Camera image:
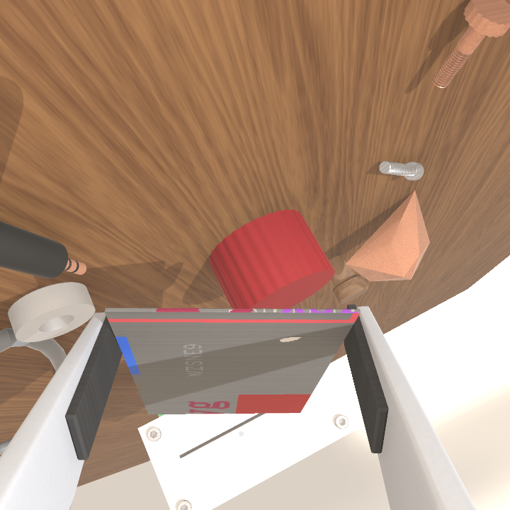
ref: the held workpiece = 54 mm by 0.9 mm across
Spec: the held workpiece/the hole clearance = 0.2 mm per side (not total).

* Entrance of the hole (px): (237, 426)
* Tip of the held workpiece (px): (225, 412)
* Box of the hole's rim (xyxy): [181, 396, 292, 457]
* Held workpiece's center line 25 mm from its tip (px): (227, 392)
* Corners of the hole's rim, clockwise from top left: (181, 454), (291, 396), (292, 399), (182, 457)
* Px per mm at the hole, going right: 2.3
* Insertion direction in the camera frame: [0.01, 0.34, 0.94]
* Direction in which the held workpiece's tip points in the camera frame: [-0.07, 0.52, 0.85]
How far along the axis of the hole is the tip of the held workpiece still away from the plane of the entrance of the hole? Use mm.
Hard to tell from nearly end-on: about 31 to 55 mm. A side view would help.
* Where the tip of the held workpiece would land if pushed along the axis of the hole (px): (231, 416)
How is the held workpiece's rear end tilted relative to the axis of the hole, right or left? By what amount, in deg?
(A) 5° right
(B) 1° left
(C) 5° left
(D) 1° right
A
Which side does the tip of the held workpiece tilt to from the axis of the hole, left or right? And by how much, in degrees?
5° left
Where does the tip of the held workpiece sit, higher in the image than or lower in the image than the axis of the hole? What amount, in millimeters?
4.0 mm higher
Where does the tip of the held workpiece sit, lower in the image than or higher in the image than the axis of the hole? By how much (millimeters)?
4.0 mm higher
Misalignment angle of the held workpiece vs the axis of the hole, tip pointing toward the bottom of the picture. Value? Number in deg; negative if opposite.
12
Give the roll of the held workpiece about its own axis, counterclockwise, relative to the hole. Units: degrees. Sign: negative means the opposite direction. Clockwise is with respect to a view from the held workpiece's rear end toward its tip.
-26
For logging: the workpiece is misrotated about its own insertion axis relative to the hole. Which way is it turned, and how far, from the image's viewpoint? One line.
clockwise 26 degrees
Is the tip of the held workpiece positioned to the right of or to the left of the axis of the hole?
Left
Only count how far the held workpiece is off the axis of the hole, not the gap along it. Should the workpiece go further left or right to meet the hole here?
right
